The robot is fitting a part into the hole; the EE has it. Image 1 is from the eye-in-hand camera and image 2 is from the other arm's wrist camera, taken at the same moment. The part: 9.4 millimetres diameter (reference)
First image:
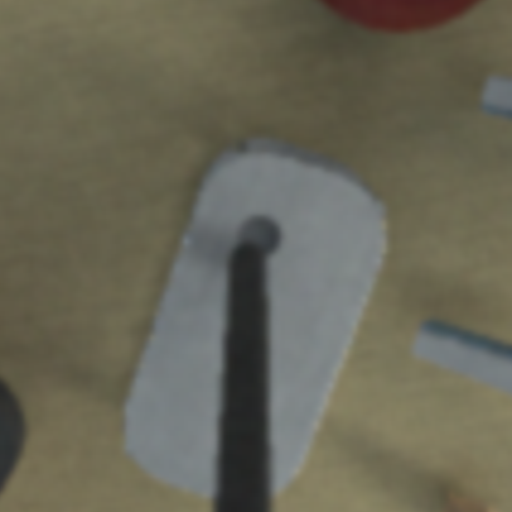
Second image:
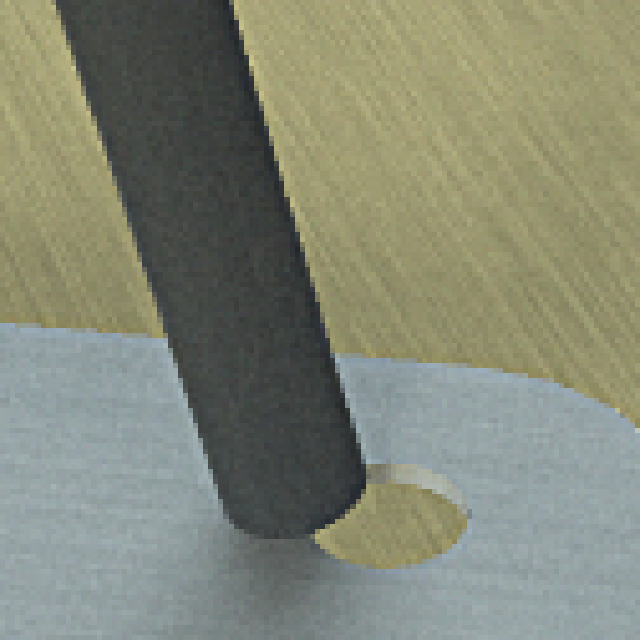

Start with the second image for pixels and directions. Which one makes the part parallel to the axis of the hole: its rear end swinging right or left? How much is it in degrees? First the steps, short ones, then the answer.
Tip at (294, 487)
30 mm back along its center line: (178, 113)
If it were straight, that would be at (273, 96)
The difference has a component of 95.5 px left
At about 17.61 px/mm, that's 95.5 / 17.61 = 5.4 mm
Its rear end leans asin(5.4 / 30) = 10° that way, so its tip points right
=> 10 degrees right
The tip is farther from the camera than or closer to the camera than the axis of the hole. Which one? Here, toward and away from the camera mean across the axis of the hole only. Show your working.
Tip at (294, 487), hole at (388, 514)
Gap along the axis ≈ 1.0 mm
Pushed straight in, it lands at (295, 499)
Its miss has a component of 19.5 px farther from the camera
Scale that way ≈ 10.39 px/mm
Offset = 19.5 / 10.39 = 1.9 mm
=> farther
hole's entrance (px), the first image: (259, 236)
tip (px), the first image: (248, 261)
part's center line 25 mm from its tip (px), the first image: (247, 304)
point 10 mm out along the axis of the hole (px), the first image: (259, 244)
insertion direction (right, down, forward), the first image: [0.00, -0.28, 0.96]
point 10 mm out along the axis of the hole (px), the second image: (384, 393)
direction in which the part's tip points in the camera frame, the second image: [0.15, 0.73, 0.67]
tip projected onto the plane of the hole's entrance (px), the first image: (248, 260)
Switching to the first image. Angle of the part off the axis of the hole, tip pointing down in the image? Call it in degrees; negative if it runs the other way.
-10
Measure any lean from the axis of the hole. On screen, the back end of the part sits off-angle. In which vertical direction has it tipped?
Down
